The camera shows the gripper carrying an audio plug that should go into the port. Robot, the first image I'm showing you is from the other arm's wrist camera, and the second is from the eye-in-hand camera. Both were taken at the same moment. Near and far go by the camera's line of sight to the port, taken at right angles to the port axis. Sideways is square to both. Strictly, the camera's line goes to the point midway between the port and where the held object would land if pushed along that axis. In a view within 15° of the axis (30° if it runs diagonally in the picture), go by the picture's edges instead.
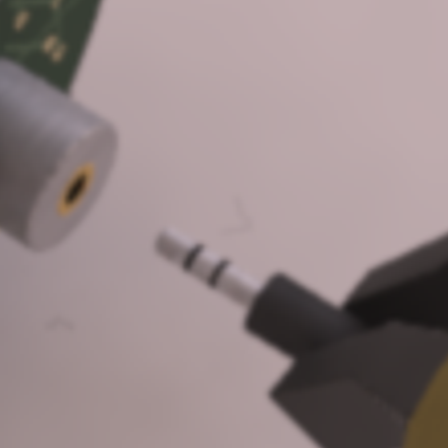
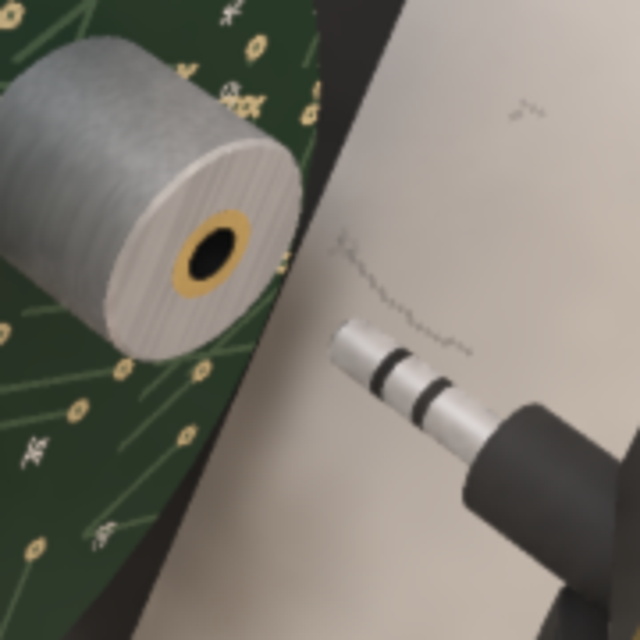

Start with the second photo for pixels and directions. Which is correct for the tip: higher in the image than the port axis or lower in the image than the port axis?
higher
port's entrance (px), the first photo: (75, 189)
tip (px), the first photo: (161, 238)
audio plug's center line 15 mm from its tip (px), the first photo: (270, 305)
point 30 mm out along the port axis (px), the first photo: (291, 324)
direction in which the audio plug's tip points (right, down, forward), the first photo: [-0.80, -0.52, 0.31]
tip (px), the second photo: (342, 336)
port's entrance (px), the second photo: (211, 253)
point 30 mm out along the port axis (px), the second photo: (552, 506)
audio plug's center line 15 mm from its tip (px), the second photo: (517, 465)
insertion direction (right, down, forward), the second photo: [-0.77, -0.47, 0.43]
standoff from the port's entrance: 11.7 mm
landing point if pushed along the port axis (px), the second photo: (218, 245)
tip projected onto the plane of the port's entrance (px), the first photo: (78, 186)

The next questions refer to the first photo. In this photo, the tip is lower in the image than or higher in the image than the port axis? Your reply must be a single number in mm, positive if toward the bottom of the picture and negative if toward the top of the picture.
-0.4

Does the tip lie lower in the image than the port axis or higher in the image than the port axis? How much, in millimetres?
0.4 mm higher

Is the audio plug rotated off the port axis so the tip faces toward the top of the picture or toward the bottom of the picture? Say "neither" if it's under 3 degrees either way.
neither
